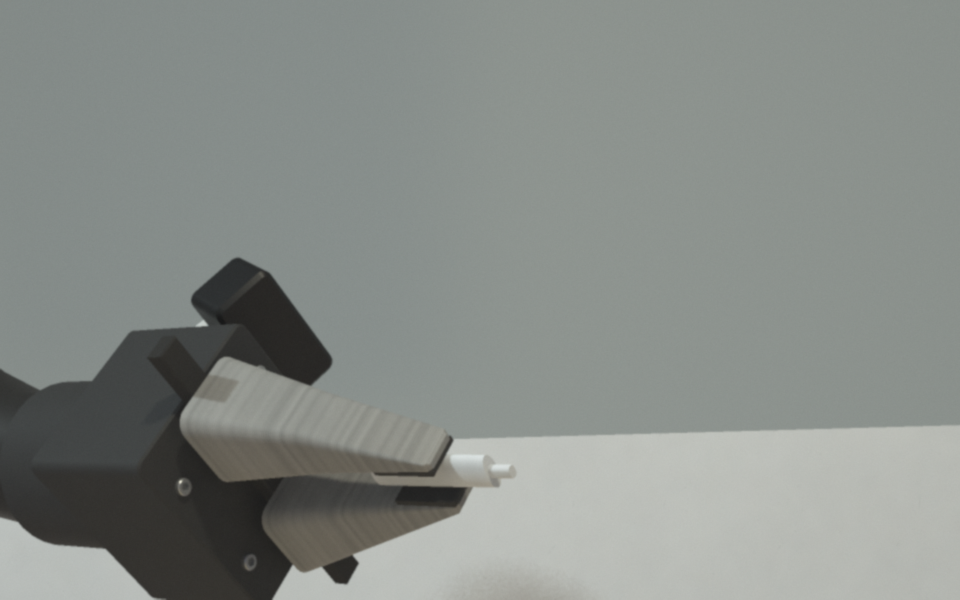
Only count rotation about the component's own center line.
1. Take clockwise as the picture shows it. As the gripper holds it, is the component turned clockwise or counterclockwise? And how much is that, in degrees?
Clockwise, 11.4 degrees
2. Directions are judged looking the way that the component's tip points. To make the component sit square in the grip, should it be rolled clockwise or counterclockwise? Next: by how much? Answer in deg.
Clockwise, 11.4 degrees
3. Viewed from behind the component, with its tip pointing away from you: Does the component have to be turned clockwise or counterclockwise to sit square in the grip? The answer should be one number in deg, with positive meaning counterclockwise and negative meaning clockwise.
-11.4
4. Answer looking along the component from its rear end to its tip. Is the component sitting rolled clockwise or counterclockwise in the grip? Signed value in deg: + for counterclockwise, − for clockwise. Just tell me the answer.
11.4
